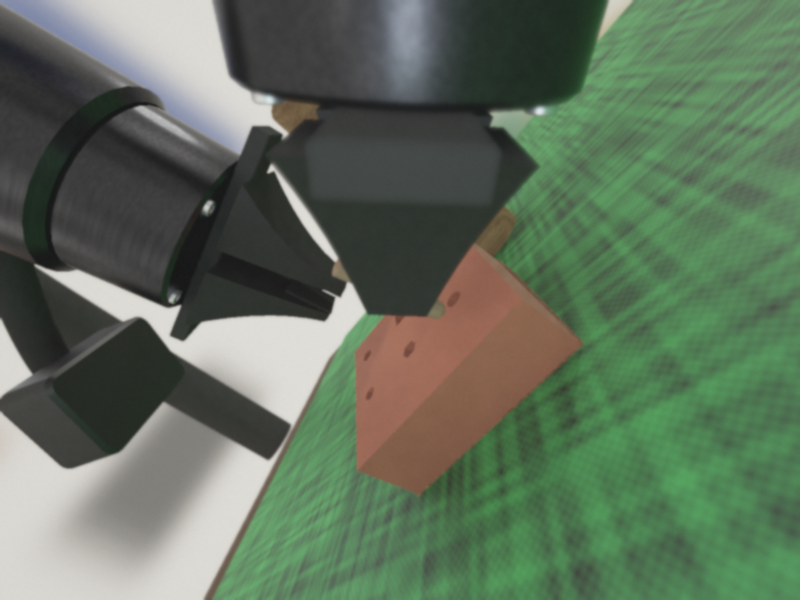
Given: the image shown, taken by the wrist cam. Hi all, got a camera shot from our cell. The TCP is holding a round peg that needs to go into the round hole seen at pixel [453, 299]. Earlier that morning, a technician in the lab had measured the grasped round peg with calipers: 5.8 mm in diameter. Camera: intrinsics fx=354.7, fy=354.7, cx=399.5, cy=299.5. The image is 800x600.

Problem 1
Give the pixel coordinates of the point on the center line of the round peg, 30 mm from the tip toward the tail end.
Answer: [353, 272]

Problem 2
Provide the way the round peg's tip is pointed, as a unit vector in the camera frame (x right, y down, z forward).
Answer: [0.81, 0.35, 0.47]

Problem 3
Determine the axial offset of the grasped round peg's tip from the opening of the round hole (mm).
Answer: 8.5 mm

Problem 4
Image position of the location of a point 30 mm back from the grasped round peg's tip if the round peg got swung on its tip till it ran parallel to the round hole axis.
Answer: [357, 256]

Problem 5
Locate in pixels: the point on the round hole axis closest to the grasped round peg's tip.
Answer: [434, 286]

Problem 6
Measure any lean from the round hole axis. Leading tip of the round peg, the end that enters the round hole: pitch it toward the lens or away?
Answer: Toward the lens

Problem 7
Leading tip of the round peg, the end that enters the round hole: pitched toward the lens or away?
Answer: Away

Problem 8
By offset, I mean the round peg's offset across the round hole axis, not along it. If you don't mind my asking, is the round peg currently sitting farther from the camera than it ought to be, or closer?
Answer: closer

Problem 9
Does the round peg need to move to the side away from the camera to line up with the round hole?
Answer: Yes

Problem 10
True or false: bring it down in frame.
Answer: False

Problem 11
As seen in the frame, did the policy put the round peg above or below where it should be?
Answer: Below

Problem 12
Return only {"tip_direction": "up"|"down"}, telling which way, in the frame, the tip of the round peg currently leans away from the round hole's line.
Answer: {"tip_direction": "up"}

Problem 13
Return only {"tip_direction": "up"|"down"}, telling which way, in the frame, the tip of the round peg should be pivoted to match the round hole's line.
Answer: {"tip_direction": "down"}
